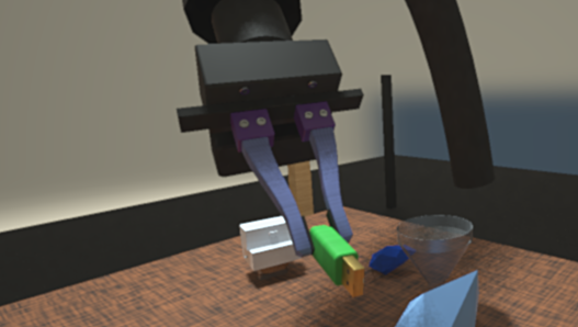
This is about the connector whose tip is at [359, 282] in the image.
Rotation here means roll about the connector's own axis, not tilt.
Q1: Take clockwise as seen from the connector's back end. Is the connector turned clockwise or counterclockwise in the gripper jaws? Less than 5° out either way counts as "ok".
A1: Counterclockwise
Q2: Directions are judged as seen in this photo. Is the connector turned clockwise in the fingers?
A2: Yes
